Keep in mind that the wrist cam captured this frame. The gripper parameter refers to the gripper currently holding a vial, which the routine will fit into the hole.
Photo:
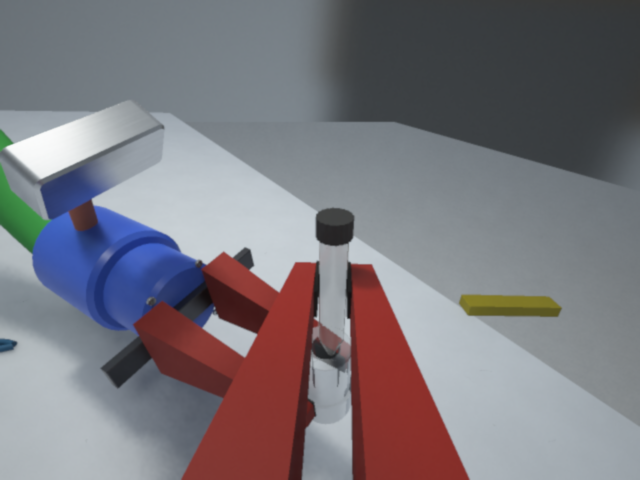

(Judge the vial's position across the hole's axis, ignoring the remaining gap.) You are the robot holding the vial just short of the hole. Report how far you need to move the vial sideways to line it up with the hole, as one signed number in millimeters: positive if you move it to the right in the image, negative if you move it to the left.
-2 mm
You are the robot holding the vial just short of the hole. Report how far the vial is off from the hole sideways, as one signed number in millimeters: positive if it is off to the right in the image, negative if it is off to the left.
+2 mm
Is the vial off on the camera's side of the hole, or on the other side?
the camera's side
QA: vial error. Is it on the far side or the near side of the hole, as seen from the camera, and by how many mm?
Near side, 5 mm
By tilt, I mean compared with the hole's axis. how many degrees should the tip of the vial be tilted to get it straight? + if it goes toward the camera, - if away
-10°
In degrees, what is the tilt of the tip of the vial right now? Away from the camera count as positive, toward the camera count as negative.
-10°
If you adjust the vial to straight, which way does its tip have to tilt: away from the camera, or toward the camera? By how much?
Away from the camera, 10 degrees
